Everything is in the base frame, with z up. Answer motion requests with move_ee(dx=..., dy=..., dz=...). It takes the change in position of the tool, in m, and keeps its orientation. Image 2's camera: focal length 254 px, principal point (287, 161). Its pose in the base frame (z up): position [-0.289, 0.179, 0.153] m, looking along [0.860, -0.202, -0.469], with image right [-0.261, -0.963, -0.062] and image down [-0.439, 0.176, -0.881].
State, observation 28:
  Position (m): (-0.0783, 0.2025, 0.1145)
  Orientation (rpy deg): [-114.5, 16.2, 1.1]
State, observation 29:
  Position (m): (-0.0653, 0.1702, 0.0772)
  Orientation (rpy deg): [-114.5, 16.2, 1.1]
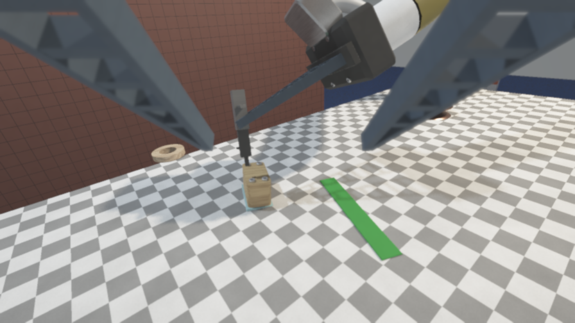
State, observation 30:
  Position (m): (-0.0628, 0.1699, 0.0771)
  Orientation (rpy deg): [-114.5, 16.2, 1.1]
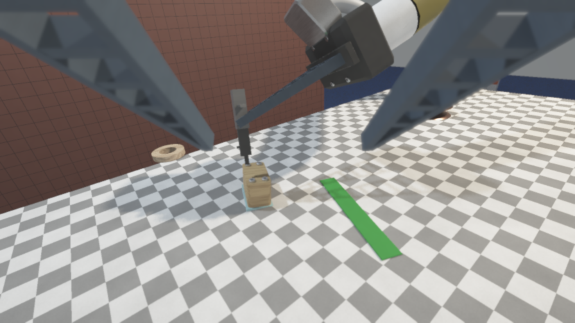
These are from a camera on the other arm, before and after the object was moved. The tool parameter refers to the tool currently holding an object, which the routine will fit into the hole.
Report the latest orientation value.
[-114.5, 16.2, 1.1]

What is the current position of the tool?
(-0.0628, 0.1699, 0.0771)

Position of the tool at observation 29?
(-0.0653, 0.1702, 0.0772)
